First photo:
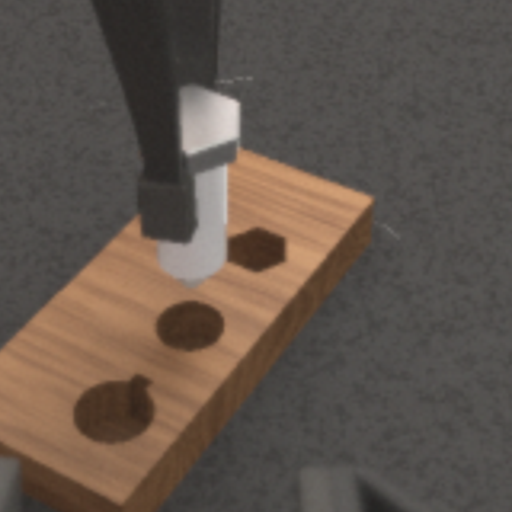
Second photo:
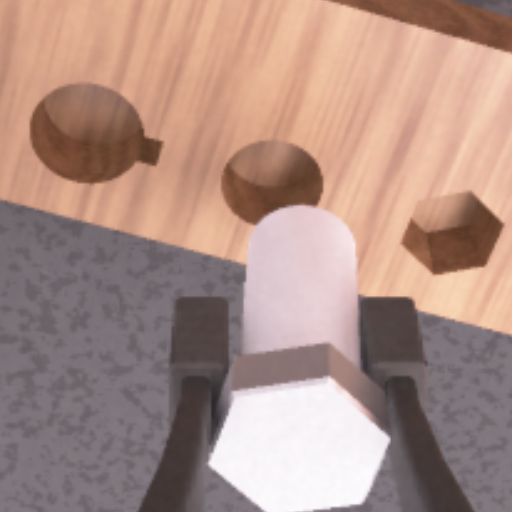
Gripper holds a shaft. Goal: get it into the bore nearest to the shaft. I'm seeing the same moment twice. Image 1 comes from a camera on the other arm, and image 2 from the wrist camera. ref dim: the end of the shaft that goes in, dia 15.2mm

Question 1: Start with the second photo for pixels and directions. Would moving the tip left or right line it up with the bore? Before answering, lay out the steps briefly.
Tip at (302, 213), bore at (272, 184)
Gap along the axis ≈ 9.0 mm
Pushed straight in, it lands at (301, 182)
Its miss has a component of 29.2 px right
Scale that way ≈ 6.47 px/mm
Offset = 29.2 / 6.47 = 4.5 mm
Answer: left
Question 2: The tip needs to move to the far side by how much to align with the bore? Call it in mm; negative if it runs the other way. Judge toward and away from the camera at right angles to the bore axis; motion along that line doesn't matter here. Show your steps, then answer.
The second photo: tip at (302, 213), bore at (272, 184)
The first photo: tip at (191, 283), bore at (189, 325)
Let g be the gap along the axis, d the offset away from the second photo's camera, and s the offset to the right in the second photo
s ≈ 4.5 mm
In the second photo it looks 4.2 mm out along the axis: 0.52 g + 0.86 d - 0.02 s = 4.2
In the first photo it looks 9.5 mm out along the axis: 0.69 g - 0.22 d + 0.69 s = 9.5
Solving: g = 9.1 mm, d = -0.5 mm
Answer: 0.5
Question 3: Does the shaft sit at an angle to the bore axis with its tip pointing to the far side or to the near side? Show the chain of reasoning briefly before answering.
Tip at (302, 213)
30 mm back along its center line: (300, 348)
If it were straight, that would be at (305, 341)
The difference has a component of 6.7 px to the far side
At about 6.38 px/mm, that's 6.7 / 6.38 = 1.1 mm
Its tail end leans asin(1.1 / 30) = 2° that way, so its tip points to the near side
Answer: near side
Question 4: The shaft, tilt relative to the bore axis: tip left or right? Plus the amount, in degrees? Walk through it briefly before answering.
Tip at (302, 213)
30 mm back along its center line: (300, 348)
If it were straight, that would be at (305, 341)
The difference has a component of 5.7 px left
At about 7.88 px/mm, that's 5.7 / 7.88 = 0.7 mm
Its tail end leans asin(0.7 / 30) = 1° that way, so its tip points right
Answer: right, 1°
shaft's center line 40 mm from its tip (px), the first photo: (189, 147)
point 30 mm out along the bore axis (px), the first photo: (184, 227)
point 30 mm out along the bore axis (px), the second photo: (270, 301)
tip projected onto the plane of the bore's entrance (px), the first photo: (193, 311)
